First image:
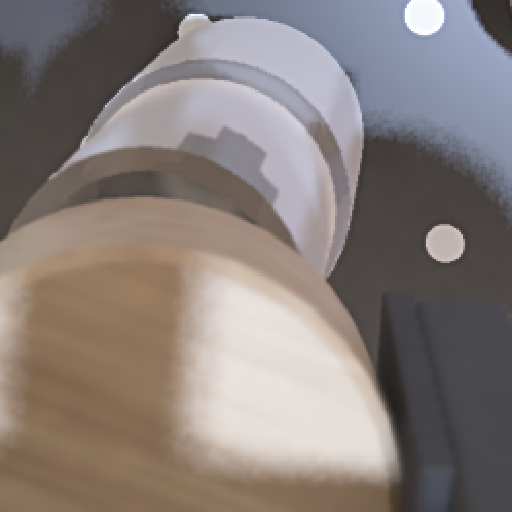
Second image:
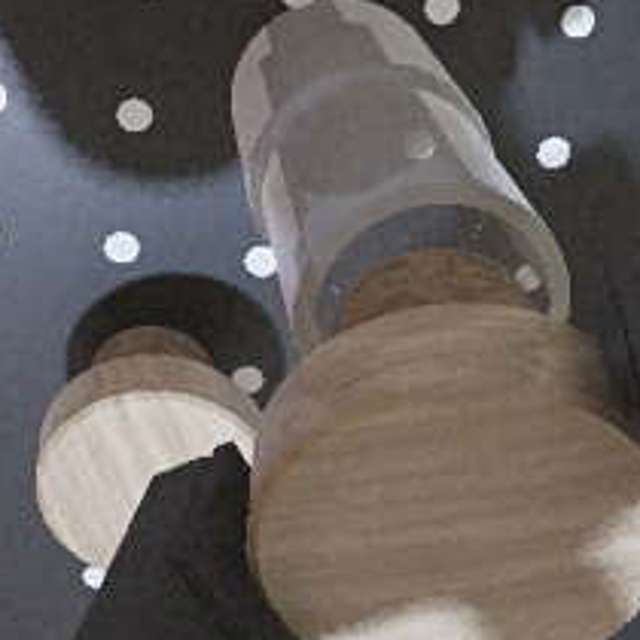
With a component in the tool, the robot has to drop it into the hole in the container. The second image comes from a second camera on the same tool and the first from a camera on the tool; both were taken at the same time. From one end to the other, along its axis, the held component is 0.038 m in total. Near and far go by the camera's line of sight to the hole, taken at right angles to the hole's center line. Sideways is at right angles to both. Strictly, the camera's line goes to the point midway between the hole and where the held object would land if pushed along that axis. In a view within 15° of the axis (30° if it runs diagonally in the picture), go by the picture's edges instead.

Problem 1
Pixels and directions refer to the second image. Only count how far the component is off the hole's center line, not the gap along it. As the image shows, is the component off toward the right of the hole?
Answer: No

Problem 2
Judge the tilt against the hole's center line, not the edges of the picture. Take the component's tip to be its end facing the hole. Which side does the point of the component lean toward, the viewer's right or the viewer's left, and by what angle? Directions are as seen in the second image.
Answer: The viewer's right, 9°

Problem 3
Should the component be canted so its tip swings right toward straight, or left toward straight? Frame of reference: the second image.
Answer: Left

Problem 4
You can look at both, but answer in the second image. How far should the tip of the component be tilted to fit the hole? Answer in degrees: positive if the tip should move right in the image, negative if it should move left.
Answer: -9°
